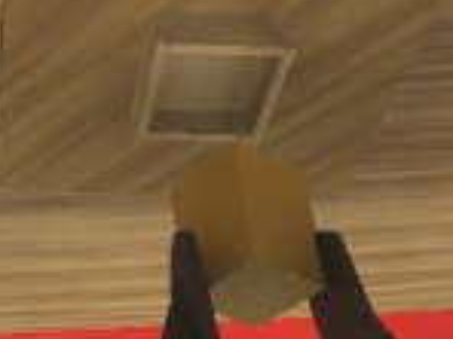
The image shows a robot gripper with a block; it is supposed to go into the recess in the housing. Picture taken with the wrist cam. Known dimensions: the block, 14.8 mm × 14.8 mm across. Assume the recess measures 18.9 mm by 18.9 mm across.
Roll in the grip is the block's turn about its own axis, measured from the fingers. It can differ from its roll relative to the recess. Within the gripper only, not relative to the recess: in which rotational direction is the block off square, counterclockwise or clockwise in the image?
Clockwise

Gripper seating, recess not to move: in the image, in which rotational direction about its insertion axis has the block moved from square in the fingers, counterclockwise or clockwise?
Clockwise

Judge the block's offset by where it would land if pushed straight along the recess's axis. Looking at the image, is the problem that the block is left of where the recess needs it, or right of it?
It's right of it.

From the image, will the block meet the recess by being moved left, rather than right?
Yes

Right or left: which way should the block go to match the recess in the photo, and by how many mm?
Left, 1 mm

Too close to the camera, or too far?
Too far.

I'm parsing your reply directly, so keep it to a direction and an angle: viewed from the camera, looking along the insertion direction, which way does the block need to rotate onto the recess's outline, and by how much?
counterclockwise 29°

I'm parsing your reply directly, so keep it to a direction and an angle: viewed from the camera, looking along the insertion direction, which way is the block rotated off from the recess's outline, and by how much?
clockwise 29°
